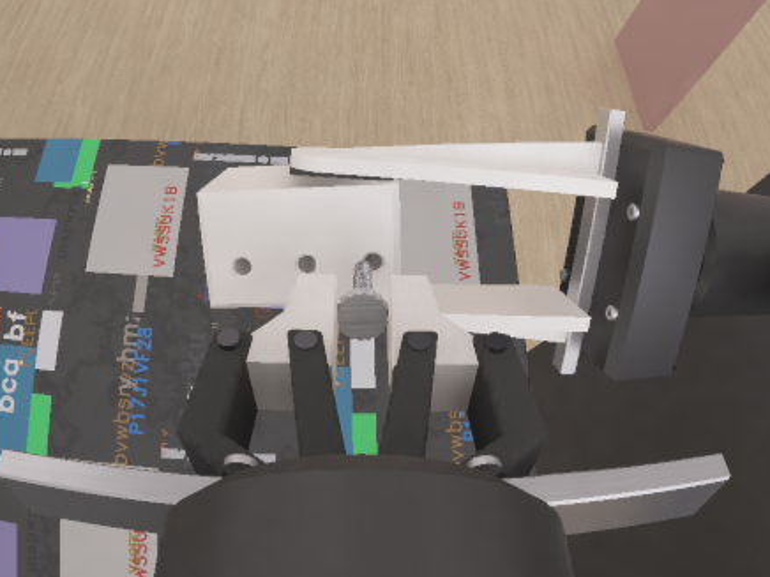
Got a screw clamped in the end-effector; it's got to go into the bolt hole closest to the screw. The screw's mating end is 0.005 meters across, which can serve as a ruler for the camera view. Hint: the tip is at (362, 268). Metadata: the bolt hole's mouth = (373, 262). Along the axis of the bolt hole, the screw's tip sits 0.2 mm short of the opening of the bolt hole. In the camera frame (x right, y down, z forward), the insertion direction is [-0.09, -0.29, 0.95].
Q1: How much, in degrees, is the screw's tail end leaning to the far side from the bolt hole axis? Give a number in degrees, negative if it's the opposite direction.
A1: 0
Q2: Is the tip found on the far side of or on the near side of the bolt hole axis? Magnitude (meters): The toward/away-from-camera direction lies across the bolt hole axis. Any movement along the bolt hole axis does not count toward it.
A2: Far side, 0.0014 m
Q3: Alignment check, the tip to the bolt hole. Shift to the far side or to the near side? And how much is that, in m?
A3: Near side, 0.0014 m
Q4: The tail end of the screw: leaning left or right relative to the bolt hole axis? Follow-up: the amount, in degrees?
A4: Left, 1°
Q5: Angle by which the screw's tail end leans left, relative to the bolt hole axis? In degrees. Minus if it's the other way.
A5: 1
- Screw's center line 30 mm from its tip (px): (362, 312)
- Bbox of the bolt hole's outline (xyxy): [363, 254, 382, 271]
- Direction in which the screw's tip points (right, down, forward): [-0.07, -0.29, 0.95]
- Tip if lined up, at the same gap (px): (373, 263)
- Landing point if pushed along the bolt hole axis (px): (362, 268)
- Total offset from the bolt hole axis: 0.0033 m
